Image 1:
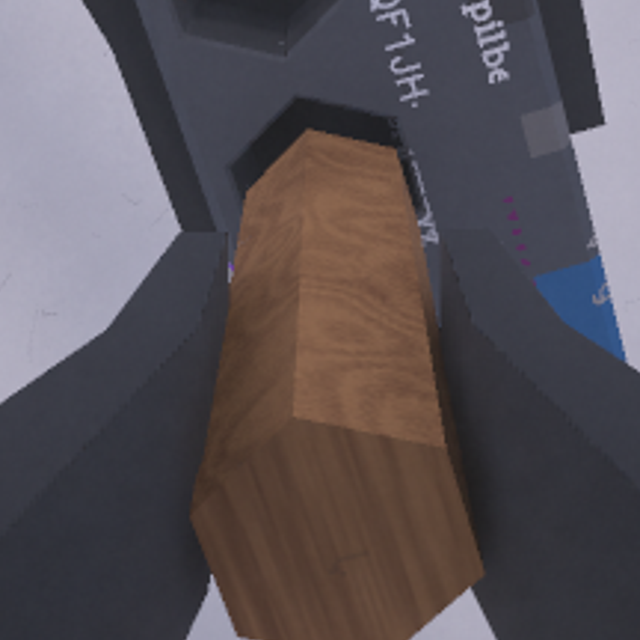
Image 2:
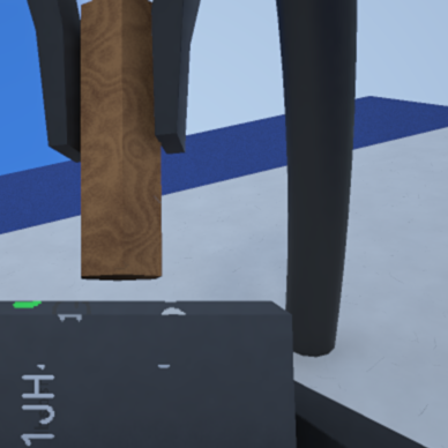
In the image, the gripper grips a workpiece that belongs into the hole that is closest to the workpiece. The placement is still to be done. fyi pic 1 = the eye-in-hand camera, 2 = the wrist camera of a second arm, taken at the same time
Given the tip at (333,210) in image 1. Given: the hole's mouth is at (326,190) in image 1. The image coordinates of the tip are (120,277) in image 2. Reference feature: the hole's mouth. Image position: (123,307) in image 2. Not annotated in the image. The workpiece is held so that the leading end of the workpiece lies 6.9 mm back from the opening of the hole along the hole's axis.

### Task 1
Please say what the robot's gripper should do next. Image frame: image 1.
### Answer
It's lined up and straight, so slide it straight in.
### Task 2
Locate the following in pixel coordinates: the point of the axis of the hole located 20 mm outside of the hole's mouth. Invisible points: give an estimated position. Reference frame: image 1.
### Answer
(326,256)
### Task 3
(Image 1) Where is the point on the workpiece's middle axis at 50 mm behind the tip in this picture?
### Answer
(337,445)
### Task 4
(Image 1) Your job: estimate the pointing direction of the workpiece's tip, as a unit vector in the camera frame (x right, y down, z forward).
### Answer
[0.00, -0.32, 0.95]
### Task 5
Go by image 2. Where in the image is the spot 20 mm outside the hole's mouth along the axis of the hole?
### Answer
(123,221)
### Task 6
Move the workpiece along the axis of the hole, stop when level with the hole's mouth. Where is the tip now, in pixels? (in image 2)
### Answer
(120,307)
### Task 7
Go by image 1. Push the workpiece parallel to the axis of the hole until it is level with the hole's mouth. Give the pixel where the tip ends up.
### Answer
(333,190)
